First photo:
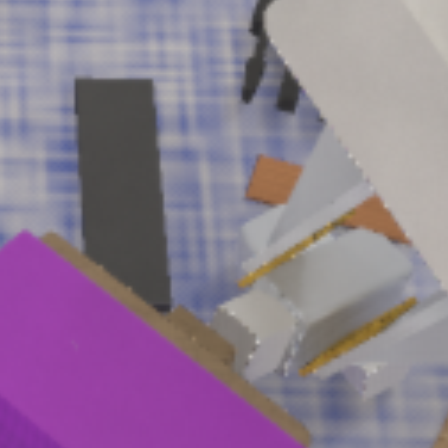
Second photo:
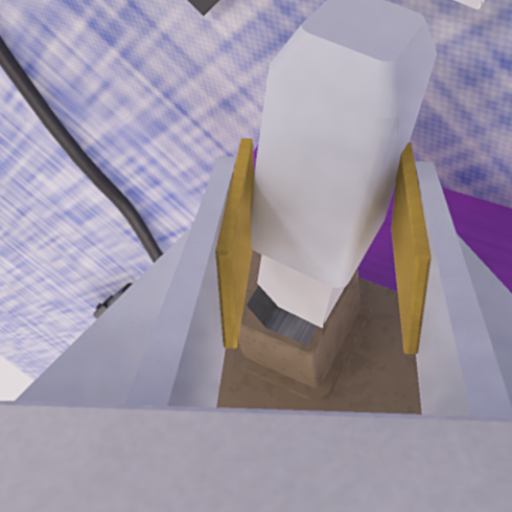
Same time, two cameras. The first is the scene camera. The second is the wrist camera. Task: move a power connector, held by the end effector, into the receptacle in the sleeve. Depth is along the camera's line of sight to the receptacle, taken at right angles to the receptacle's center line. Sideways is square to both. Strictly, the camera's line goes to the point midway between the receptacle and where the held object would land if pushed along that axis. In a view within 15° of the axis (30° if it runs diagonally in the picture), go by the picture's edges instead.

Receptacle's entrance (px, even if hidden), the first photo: (202, 350)
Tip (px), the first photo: (228, 343)
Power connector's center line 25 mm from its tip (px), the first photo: (303, 309)
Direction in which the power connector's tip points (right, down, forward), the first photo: [-0.82, 0.30, -0.48]
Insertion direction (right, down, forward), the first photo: [-0.73, 0.56, -0.41]
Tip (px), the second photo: (306, 278)
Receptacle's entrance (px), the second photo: (294, 292)
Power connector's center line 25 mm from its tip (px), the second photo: (329, 179)
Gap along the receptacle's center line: 6 mm
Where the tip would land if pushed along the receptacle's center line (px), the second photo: (309, 295)
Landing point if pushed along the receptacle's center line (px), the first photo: (212, 358)

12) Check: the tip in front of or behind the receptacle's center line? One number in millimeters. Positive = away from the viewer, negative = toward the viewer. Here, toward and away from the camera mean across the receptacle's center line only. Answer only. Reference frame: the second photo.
-1

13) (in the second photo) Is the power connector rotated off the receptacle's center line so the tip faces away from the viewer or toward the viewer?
Toward

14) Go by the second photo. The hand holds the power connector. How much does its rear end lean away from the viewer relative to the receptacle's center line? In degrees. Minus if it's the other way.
4

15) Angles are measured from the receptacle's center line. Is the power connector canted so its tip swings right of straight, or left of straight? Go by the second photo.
Left

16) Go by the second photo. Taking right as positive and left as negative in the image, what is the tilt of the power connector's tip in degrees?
-16°
